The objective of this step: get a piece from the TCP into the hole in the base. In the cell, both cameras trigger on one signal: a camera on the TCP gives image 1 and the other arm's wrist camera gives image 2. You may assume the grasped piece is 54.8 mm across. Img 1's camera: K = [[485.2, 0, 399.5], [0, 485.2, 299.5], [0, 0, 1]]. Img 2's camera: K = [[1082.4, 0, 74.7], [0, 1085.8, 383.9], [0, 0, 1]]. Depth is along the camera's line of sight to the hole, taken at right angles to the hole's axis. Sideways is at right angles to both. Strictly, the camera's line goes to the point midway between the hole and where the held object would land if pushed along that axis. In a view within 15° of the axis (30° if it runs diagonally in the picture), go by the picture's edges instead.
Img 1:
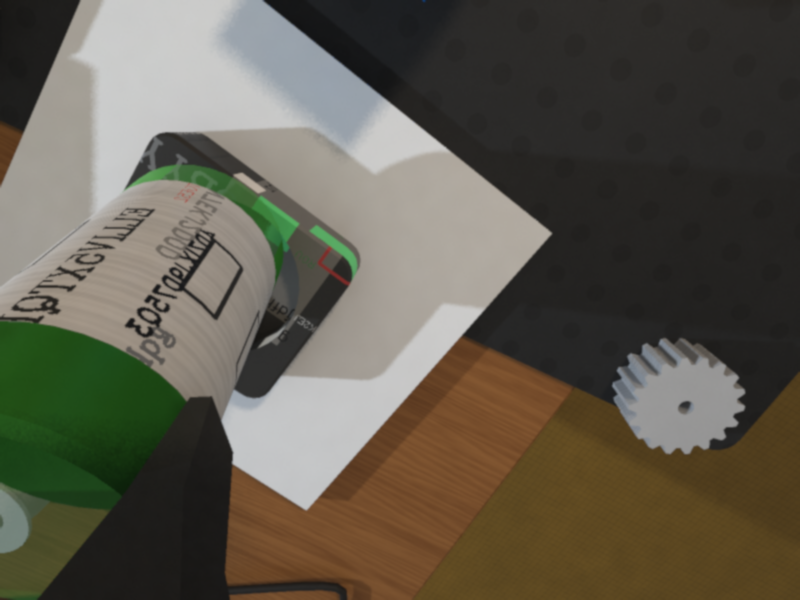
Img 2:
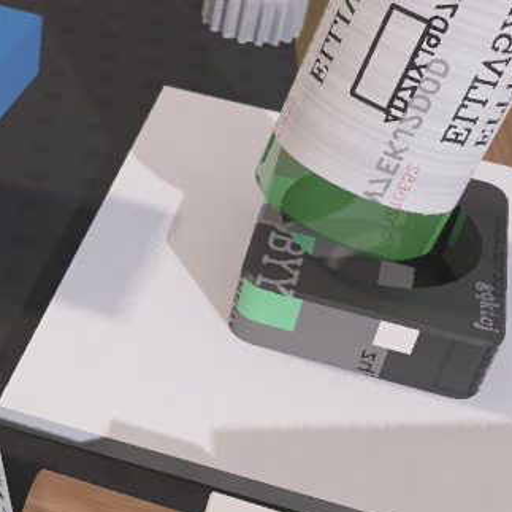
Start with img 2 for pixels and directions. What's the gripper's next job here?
Tilt the piece's tail end 8° left and 13° toward the camera, pivoting on its leading end. Shift the piece 12 mm right and 10 mm away from the camera. Then push it straight in.
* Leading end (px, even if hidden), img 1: (205, 240)
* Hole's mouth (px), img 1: (218, 279)
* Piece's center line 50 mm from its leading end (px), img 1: (141, 327)
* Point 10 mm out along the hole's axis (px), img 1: (206, 287)
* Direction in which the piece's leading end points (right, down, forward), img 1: [0.00, -0.56, 0.83]
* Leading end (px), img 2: (340, 211)
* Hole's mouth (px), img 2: (380, 223)
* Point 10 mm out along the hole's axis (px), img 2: (390, 195)
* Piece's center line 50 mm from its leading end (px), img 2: (422, 47)
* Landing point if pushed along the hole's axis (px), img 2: (334, 230)
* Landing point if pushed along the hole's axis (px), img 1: (213, 236)

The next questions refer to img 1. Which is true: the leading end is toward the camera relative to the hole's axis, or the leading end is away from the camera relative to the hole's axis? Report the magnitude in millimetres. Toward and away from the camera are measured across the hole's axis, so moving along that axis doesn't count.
Toward, 8 mm

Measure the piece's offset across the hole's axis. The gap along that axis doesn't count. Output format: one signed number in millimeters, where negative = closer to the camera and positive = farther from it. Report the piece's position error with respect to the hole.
-8
